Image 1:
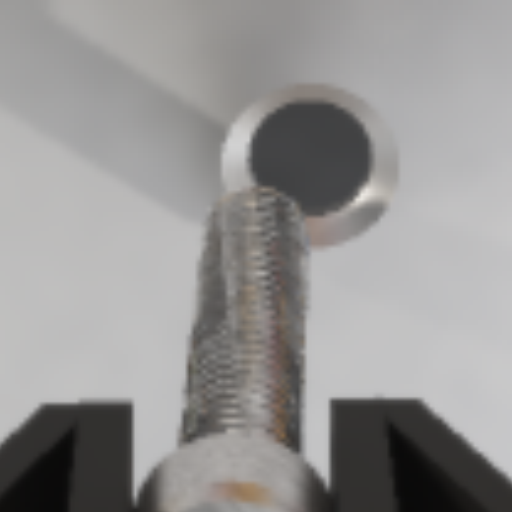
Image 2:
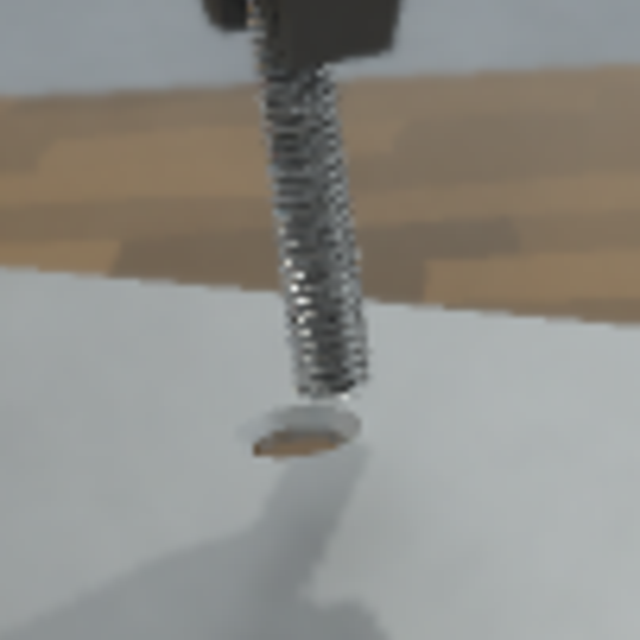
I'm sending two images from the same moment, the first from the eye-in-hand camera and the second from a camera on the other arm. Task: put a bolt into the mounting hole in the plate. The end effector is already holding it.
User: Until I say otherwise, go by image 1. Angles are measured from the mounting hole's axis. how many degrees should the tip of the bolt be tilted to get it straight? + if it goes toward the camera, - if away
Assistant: +2°
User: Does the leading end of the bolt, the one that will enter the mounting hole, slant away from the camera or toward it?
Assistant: away
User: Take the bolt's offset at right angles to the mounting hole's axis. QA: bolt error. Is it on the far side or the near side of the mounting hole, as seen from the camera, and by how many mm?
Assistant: Far side, 2.2 mm
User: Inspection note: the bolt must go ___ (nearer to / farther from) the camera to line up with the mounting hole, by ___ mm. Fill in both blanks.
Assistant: Nearer to, 2.2 mm
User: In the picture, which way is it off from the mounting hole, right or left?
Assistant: left
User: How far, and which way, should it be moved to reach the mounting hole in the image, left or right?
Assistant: 3.1 mm right
